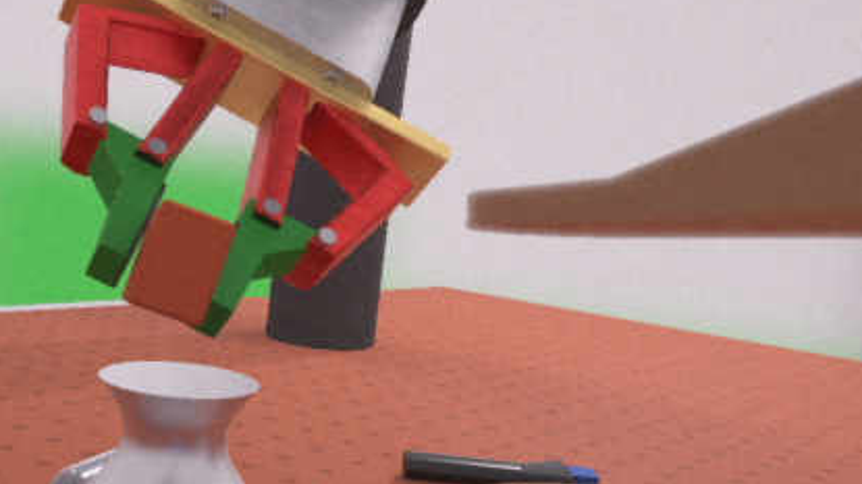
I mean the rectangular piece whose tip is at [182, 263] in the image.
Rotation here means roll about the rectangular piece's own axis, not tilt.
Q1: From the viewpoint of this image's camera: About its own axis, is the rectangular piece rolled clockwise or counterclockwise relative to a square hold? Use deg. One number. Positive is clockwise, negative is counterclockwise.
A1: -7

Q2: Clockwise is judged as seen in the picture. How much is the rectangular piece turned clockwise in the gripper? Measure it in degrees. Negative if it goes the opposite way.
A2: -7

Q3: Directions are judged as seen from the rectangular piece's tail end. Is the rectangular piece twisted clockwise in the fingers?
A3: yes

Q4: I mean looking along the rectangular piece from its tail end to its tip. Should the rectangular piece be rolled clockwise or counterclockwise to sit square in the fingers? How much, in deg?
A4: 7° counterclockwise
